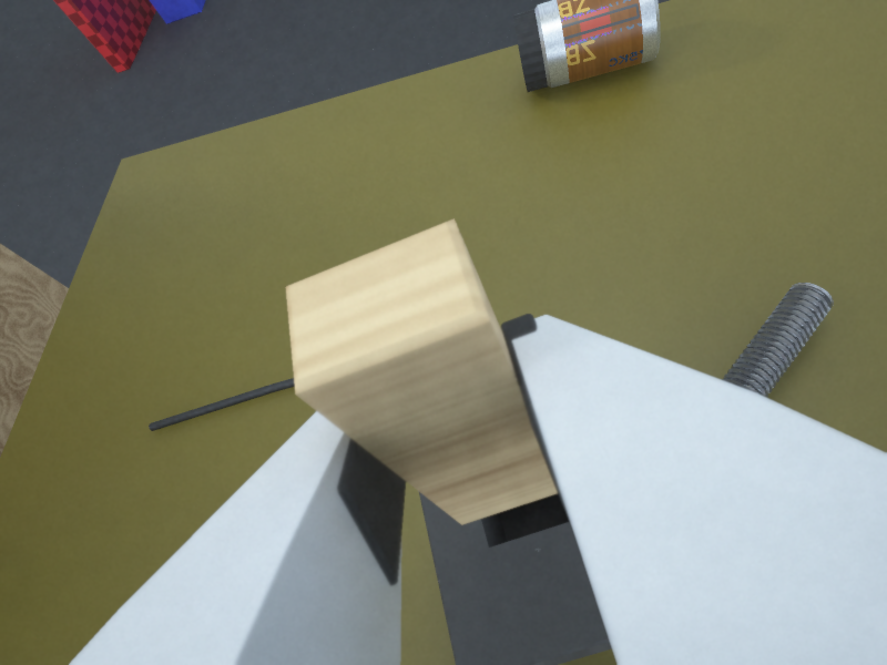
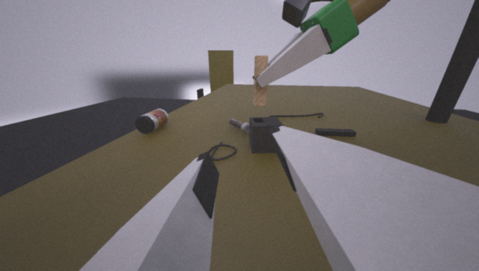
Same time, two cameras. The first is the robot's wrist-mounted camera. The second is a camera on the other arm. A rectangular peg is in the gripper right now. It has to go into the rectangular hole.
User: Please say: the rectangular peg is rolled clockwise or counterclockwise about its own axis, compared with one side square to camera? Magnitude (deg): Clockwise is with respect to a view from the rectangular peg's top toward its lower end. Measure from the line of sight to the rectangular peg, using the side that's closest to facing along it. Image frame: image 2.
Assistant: Unclear from this view: somewhere between 5.0 degrees counterclockwise and 37.0 degrees counterclockwise. A closer look or another angle would help.
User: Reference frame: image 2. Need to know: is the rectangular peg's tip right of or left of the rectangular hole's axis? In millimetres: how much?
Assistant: 0.0 mm
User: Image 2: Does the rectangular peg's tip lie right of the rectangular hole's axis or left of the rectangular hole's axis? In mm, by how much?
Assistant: 0.0 mm
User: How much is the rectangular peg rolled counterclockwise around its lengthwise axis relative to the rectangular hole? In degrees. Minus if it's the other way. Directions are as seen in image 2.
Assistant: 0.0
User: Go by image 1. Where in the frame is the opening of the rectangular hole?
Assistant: [522, 501]
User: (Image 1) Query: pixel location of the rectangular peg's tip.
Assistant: [503, 473]
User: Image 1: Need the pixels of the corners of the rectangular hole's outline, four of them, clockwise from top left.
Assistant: [472, 486], [555, 457], [577, 519], [488, 547]
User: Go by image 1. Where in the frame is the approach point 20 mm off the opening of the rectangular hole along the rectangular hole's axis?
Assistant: [509, 484]
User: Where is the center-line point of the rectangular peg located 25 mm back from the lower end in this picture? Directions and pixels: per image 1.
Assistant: [479, 441]
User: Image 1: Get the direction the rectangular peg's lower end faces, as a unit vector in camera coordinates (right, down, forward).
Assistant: [0.29, 0.49, 0.82]
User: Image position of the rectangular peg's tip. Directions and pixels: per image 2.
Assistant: [259, 104]
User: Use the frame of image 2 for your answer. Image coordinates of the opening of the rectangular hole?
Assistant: [258, 120]
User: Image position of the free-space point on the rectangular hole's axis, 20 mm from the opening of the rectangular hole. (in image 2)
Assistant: [259, 110]
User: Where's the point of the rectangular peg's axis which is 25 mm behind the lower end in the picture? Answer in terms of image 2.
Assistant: [259, 91]
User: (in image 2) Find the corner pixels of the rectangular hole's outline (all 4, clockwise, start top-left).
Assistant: [252, 118], [262, 118], [264, 122], [254, 122]
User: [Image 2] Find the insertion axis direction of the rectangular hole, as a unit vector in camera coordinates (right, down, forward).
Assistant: [0.00, 0.92, 0.39]
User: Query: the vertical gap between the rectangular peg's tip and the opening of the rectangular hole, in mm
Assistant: 29.8
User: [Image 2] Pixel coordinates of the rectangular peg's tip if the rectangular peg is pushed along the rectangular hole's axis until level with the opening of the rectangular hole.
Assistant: [258, 120]
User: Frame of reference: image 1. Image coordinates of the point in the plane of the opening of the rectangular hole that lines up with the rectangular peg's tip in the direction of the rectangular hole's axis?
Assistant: [523, 501]
